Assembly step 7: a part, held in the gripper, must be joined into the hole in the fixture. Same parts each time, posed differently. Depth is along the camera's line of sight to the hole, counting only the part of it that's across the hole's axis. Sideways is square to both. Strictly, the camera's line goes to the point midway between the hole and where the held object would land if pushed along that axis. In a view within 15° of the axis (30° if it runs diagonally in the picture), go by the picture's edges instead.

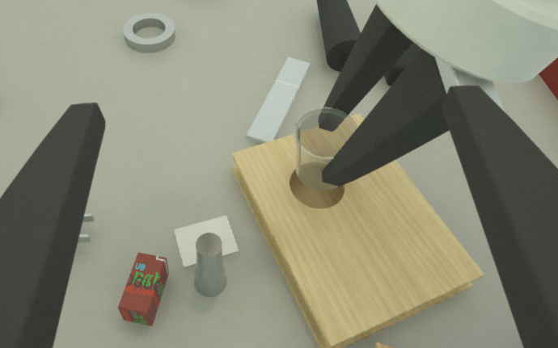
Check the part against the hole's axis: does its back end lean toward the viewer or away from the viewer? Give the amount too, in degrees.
5° toward

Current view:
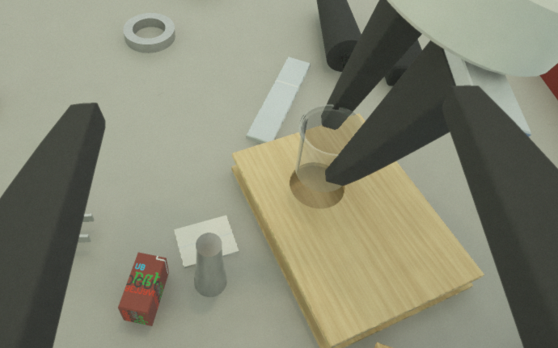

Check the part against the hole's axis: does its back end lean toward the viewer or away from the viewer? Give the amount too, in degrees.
0°

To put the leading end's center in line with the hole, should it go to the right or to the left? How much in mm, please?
0 mm

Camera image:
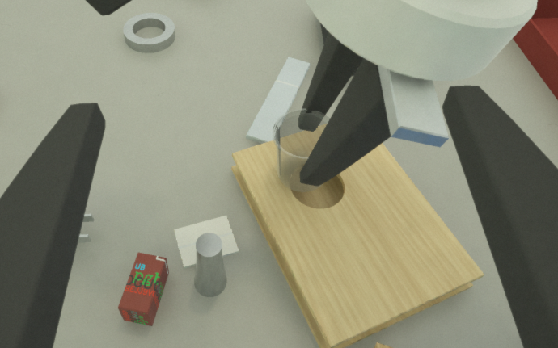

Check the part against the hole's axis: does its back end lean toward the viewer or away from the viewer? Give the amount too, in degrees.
3° toward

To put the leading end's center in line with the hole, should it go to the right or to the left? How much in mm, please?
10 mm right

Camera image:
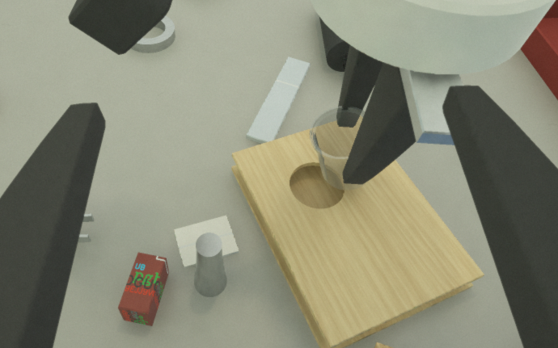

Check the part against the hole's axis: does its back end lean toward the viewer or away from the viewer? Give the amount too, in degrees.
9° toward

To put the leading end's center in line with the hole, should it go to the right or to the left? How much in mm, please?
14 mm left
